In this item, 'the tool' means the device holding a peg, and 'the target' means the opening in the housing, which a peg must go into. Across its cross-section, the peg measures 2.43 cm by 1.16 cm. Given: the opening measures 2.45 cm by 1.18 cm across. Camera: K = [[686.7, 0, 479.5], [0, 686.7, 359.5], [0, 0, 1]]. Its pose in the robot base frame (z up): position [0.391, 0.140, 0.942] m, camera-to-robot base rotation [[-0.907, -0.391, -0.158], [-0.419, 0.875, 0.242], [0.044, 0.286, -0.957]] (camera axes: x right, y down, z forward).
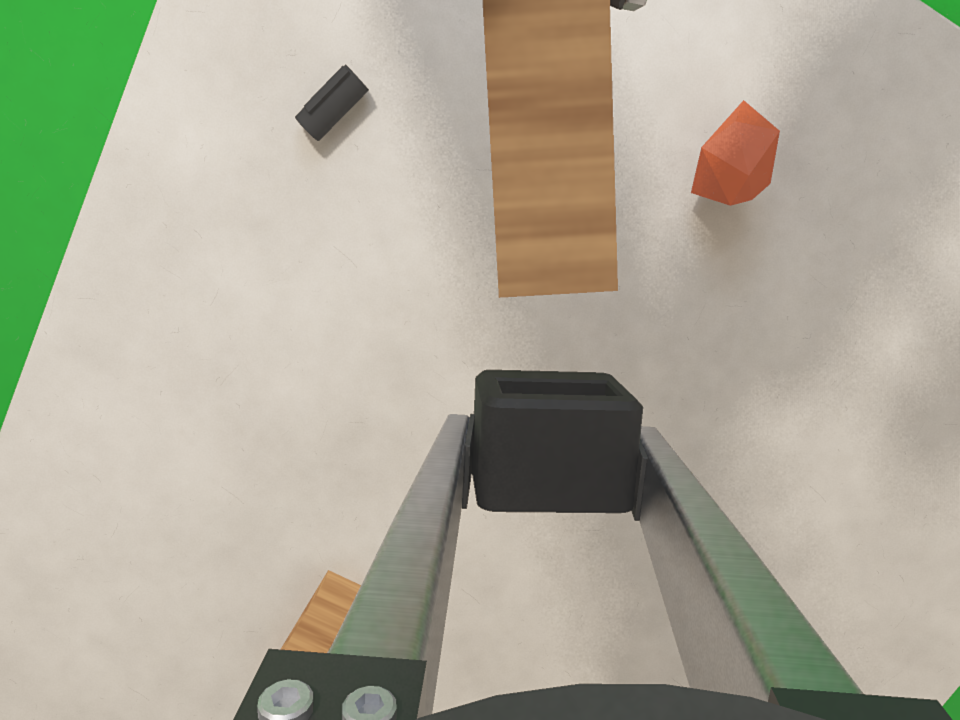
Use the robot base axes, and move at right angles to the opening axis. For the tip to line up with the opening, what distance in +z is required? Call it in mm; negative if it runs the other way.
2.3
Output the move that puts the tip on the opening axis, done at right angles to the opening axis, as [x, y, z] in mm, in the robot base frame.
[-1.1, -0.6, 2.3]
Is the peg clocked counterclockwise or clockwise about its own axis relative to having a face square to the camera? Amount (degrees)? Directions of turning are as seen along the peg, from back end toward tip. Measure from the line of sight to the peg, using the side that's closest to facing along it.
4° counterclockwise
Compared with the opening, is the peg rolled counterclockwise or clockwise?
Clockwise
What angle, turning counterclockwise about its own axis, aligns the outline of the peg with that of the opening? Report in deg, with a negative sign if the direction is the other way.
6
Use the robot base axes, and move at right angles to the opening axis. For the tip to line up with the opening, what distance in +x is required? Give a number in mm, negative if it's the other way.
-1.1
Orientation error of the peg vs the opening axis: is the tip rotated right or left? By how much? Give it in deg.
6° right
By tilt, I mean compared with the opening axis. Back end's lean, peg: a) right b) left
b
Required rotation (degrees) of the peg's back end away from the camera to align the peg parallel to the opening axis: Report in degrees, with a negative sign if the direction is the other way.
-3
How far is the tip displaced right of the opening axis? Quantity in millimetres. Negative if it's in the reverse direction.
-1.6
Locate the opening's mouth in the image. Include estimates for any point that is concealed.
[557, 386]
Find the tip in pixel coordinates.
[556, 292]
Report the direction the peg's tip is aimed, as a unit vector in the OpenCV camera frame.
[0.06, 0.99, 0.16]
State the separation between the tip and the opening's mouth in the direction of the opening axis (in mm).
19.9
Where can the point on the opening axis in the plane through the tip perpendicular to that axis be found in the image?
[563, 294]
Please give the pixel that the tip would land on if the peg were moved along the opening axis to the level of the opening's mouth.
[549, 383]
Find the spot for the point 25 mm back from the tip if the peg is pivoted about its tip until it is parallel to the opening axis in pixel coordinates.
[564, 170]
